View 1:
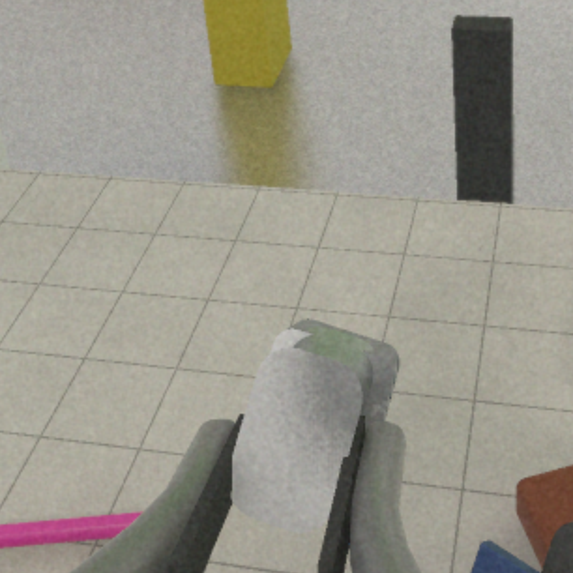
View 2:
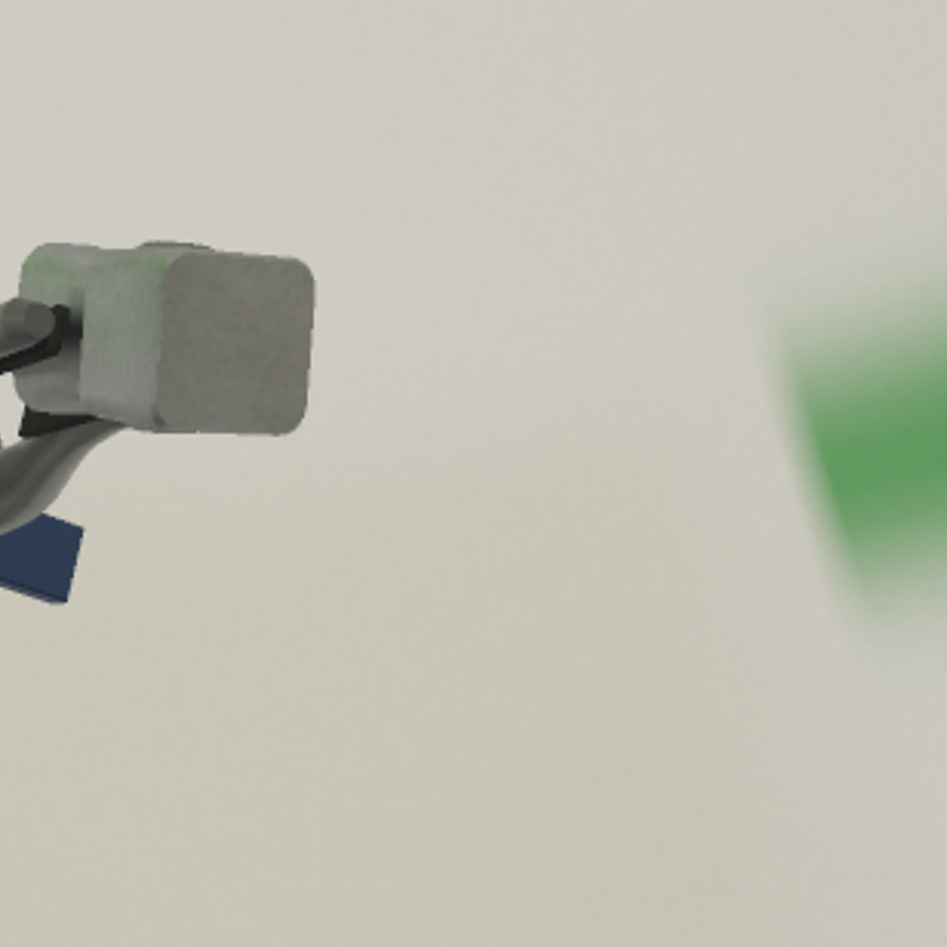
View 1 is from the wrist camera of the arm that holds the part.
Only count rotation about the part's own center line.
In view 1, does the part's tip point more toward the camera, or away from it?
Away
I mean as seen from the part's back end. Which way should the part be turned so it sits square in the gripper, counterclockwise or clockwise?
Counterclockwise
